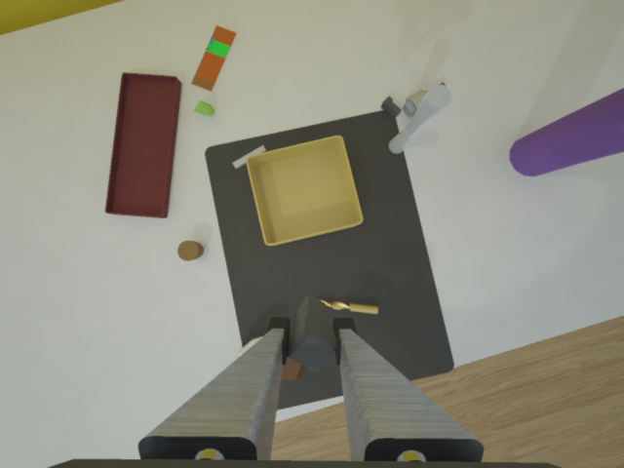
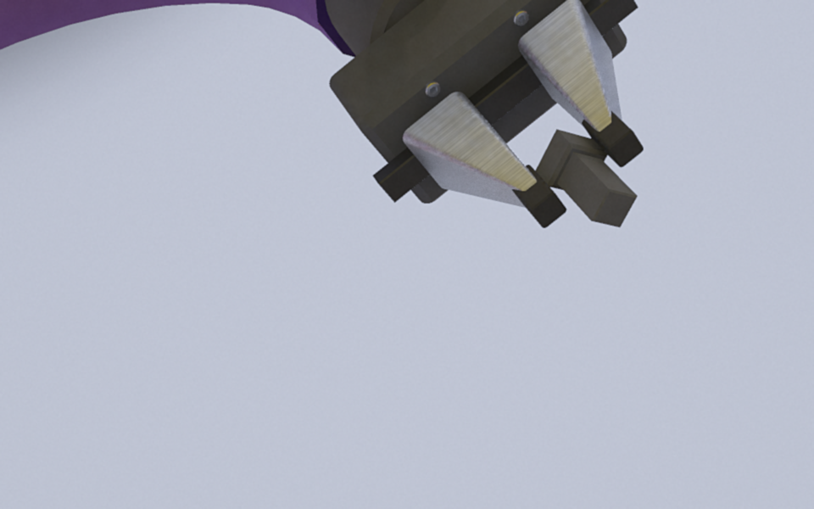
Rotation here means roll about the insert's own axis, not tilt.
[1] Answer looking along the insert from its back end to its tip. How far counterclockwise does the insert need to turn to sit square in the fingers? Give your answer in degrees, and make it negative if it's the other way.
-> 31

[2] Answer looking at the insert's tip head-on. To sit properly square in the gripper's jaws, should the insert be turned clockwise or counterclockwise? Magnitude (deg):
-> clockwise, 31 degrees

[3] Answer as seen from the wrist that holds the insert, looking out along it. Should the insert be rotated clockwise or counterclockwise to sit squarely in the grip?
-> counterclockwise

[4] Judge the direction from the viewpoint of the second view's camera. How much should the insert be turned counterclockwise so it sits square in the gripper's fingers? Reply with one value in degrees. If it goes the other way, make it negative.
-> -31
